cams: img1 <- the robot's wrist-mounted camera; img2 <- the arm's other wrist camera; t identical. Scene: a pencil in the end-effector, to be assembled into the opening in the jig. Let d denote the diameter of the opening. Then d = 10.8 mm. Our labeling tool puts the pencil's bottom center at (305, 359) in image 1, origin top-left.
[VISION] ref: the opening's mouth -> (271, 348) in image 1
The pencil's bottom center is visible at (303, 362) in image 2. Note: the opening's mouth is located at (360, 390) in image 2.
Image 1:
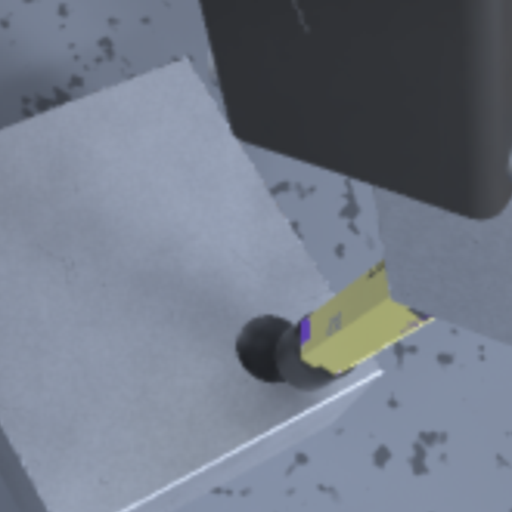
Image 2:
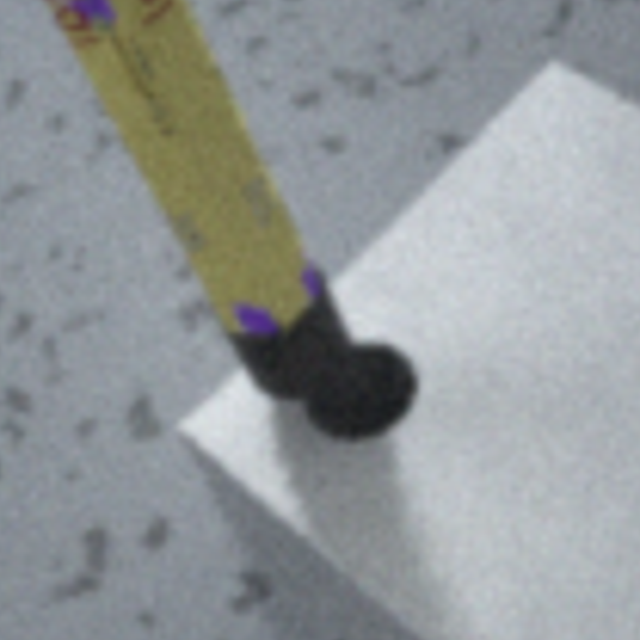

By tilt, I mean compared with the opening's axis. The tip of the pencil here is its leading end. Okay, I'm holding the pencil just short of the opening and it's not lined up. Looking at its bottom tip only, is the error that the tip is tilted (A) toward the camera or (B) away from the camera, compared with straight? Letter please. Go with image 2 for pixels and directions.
A
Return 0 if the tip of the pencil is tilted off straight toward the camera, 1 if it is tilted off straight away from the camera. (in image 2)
0
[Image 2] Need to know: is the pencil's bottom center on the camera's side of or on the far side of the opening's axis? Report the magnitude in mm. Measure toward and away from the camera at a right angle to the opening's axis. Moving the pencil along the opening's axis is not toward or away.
far side, 2.8 mm
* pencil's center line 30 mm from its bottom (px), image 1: (385, 305)
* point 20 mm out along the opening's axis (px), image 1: (306, 298)
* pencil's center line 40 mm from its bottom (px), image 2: (145, 52)
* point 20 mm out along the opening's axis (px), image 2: (318, 267)
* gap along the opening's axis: 3.6 mm
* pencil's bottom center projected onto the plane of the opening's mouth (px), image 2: (310, 382)
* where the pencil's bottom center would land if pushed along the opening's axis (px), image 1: (299, 366)
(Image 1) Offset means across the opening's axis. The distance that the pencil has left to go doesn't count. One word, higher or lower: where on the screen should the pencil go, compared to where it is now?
higher
